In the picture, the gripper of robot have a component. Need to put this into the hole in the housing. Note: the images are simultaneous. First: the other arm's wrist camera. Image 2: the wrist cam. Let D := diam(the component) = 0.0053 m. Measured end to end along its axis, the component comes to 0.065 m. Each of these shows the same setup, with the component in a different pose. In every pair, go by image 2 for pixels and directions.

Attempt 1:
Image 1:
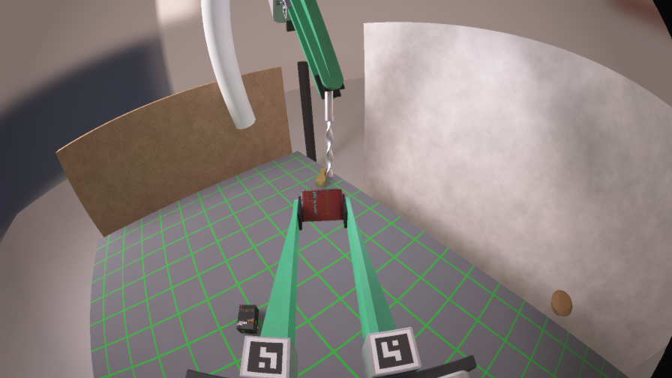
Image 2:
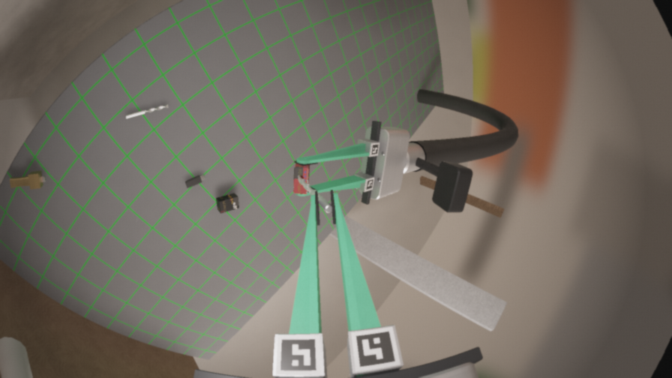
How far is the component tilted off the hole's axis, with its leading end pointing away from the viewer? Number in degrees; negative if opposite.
5

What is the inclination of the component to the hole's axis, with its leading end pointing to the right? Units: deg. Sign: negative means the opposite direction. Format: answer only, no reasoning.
-20

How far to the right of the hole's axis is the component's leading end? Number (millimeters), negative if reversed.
-1.1

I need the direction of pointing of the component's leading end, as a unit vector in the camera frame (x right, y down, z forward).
[-0.38, -0.33, 0.86]

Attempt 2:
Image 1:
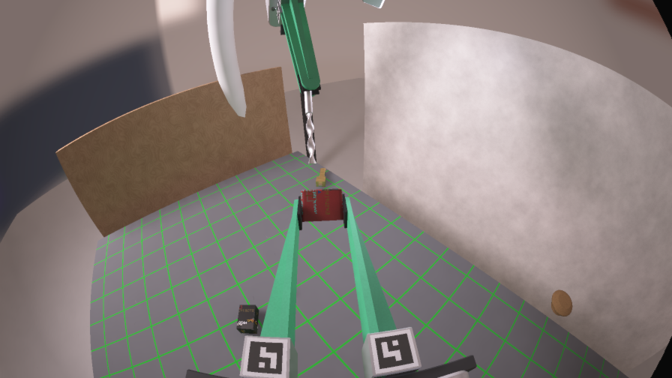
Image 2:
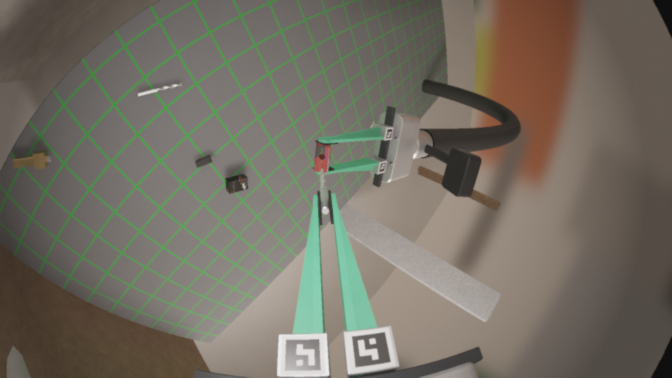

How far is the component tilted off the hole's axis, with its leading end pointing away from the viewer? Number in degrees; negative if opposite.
-2

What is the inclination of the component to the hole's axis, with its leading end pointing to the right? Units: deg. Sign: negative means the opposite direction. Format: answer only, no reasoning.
0

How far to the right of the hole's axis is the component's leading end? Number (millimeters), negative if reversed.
-0.6

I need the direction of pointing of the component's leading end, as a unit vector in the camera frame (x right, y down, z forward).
[-0.04, -0.44, 0.90]
